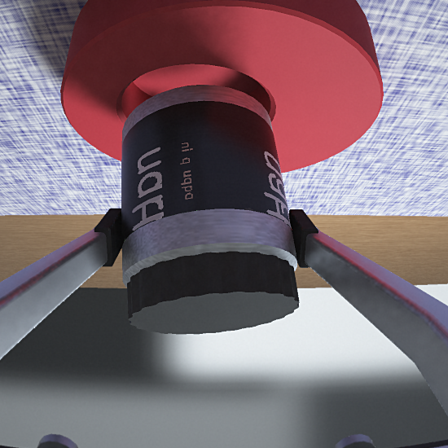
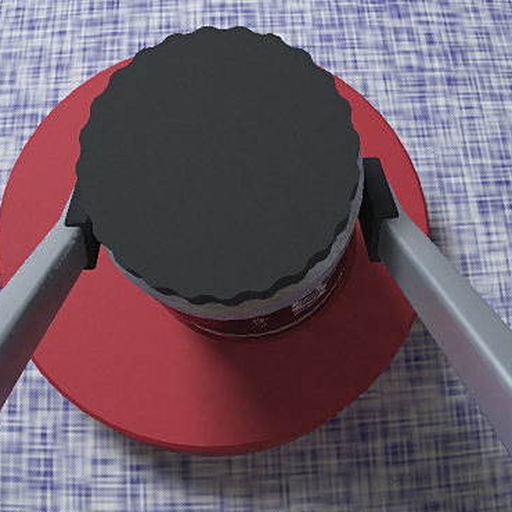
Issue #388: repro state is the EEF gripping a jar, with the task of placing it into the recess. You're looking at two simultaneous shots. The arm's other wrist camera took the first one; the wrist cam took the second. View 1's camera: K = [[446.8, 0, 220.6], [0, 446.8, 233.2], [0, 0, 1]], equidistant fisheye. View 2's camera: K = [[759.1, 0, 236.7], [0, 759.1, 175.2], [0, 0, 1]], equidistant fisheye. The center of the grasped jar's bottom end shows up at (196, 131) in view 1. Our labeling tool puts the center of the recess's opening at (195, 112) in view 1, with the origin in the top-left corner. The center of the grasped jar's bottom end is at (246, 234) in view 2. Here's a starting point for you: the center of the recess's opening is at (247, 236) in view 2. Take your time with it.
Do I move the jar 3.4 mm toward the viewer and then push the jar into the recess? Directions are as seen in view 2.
No. That move goes the wrong way. Swing the jar's tail end 5° to the right and 8° away from the viewer, pivoting on its leading end. Shift the jar 3.4 mm away from the viewer. Then slide it straight in.
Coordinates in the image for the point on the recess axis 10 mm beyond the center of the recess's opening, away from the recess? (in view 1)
(195, 133)
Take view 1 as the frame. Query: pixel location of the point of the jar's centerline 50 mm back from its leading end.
(207, 246)
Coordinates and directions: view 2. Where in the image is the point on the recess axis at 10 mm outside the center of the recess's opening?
(247, 225)
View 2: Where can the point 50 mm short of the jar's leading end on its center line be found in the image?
(228, 188)
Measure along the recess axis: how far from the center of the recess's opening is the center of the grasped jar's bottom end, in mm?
11.1 mm
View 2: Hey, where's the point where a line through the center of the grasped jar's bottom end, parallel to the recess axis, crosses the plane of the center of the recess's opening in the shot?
(246, 247)
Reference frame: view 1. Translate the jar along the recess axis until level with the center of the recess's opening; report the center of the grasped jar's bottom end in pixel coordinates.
(197, 108)
